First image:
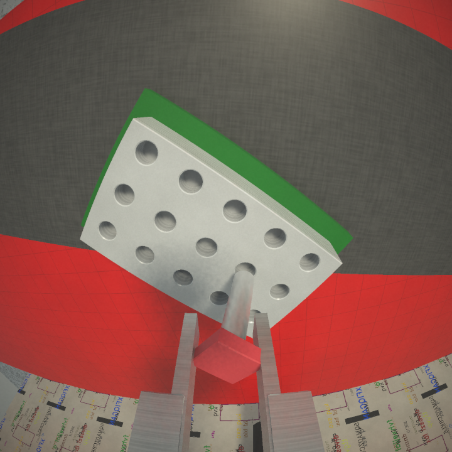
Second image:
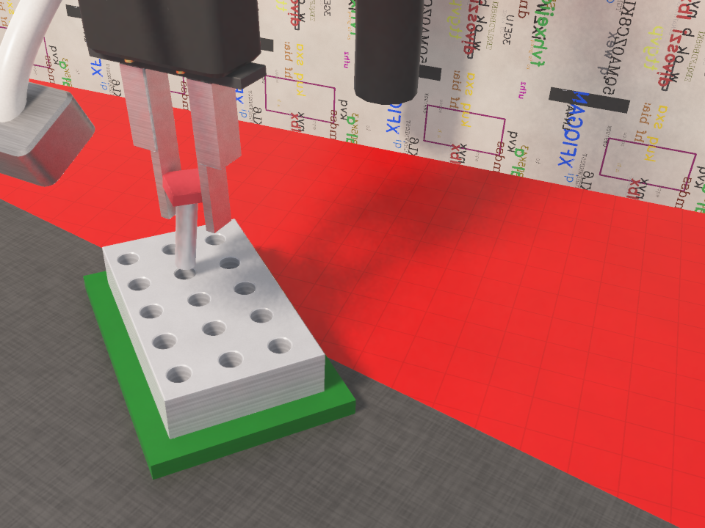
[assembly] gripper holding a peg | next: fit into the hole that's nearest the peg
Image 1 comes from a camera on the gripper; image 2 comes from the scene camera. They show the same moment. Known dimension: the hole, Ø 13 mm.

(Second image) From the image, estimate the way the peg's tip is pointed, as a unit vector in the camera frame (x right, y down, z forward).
[-0.15, 0.77, 0.62]

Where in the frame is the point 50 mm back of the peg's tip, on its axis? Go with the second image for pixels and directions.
(187, 196)

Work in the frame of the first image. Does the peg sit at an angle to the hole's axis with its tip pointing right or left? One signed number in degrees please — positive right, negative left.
7

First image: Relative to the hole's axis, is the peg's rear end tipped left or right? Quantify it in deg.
left, 7°

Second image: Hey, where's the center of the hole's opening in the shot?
(185, 272)

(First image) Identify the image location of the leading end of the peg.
(244, 279)

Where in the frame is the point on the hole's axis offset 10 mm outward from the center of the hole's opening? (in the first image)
(245, 281)

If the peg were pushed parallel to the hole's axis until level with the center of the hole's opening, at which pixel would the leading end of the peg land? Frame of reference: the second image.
(186, 273)

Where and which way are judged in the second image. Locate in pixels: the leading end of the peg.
(185, 263)

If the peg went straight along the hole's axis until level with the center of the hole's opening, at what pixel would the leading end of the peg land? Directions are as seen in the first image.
(243, 271)

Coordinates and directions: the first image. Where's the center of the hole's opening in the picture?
(245, 271)

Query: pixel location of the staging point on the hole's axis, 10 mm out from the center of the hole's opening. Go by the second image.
(184, 259)

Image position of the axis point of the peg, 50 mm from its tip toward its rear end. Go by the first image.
(230, 346)

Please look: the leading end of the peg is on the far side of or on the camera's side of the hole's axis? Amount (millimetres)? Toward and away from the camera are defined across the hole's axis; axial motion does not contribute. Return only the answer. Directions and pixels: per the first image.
camera's side, 0.1 mm

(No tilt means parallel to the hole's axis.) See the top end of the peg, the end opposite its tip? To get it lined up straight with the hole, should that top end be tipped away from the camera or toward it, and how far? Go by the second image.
Away from the camera, 4 degrees.

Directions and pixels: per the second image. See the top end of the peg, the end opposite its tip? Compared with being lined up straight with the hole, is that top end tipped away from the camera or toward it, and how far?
Toward the camera, 4 degrees.
